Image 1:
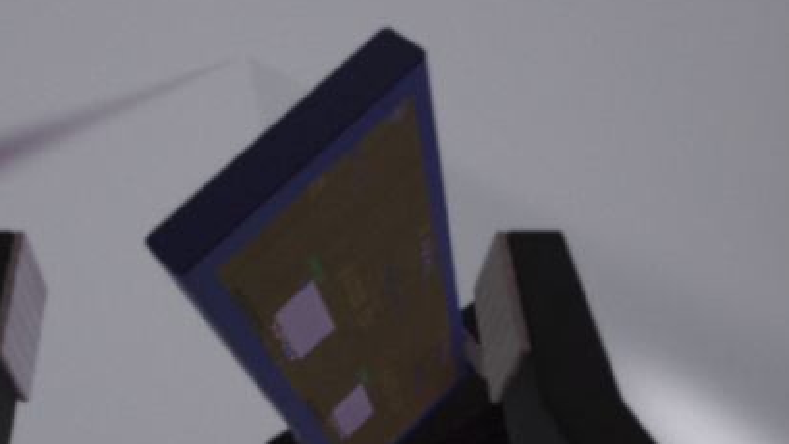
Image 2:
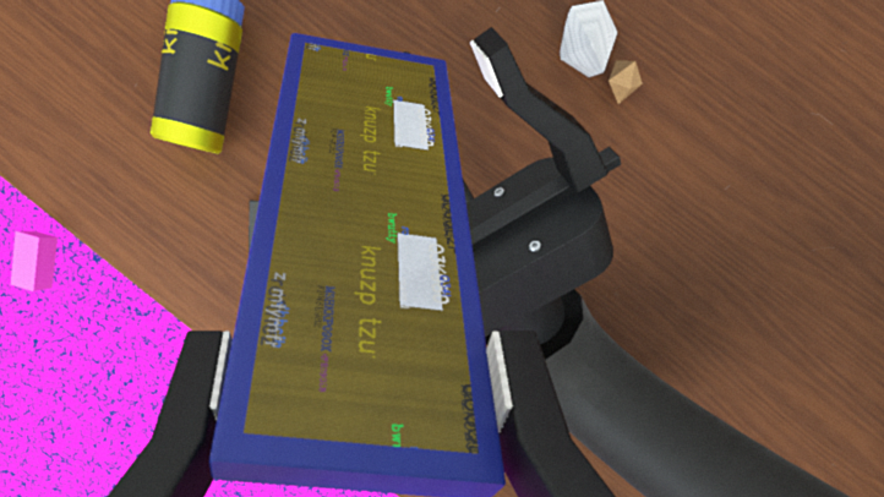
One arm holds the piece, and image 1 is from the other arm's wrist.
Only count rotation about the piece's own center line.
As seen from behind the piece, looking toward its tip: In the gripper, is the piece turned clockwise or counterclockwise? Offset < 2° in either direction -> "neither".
Clockwise
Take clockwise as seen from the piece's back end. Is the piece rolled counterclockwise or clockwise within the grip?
Clockwise
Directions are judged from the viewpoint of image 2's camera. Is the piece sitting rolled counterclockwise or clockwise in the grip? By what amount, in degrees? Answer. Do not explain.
Clockwise, 10°
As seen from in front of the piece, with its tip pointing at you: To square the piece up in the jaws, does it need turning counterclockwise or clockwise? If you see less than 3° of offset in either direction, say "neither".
Clockwise
